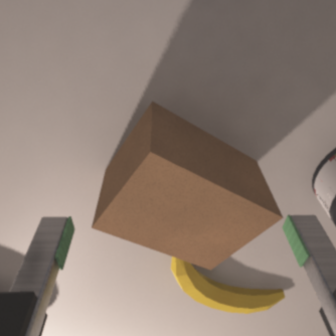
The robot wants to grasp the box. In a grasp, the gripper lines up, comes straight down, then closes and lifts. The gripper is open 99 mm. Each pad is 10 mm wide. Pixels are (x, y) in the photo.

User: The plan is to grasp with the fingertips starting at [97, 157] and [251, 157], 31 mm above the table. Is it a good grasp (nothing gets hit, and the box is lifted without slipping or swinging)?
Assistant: No.
